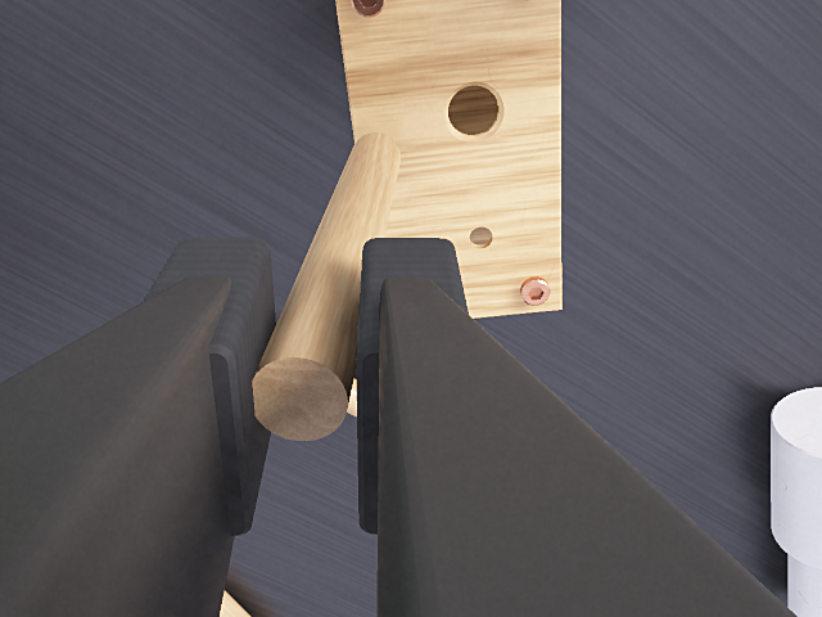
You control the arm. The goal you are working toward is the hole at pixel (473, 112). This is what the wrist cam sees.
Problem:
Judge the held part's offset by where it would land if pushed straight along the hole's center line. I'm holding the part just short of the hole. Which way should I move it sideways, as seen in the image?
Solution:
Right.
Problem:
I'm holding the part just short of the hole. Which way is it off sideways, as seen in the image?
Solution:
Left.
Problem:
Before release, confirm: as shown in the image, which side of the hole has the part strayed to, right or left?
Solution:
Left
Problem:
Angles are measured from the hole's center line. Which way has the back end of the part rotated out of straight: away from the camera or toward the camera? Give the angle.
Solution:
Toward the camera, 3°
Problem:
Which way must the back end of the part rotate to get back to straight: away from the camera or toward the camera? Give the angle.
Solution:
Away from the camera, 3°
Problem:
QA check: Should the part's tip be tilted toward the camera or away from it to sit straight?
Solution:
The tip should be tilted 3° toward the camera.
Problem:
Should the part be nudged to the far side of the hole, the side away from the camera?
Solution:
No
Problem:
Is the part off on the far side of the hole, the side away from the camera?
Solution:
Yes
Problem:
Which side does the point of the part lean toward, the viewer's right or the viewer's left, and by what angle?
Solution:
The viewer's right, 4°
